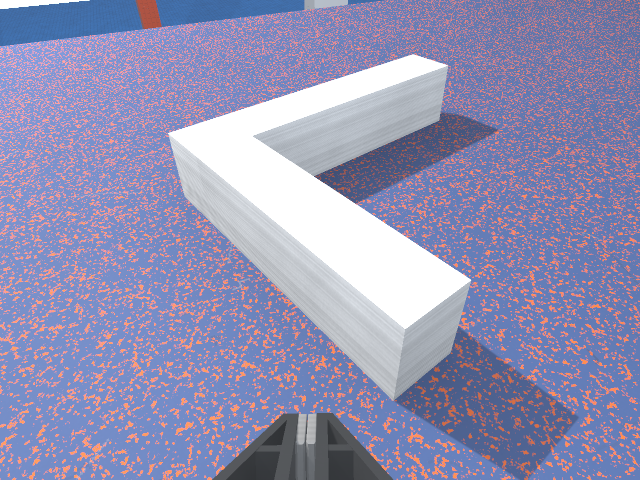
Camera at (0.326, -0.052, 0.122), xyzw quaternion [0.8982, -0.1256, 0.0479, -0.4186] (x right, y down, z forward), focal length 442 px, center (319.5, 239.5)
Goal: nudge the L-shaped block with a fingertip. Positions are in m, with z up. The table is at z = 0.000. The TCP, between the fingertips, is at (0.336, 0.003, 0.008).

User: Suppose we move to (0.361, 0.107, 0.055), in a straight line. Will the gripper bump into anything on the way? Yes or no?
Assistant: Yes

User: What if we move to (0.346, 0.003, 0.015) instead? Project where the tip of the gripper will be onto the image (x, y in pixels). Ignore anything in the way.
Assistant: (342, 413)

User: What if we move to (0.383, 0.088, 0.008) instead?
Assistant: (365, 217)

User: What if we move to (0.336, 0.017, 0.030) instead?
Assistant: (291, 342)

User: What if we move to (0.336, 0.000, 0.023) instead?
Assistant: (309, 420)

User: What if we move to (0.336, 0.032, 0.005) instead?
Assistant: (286, 355)
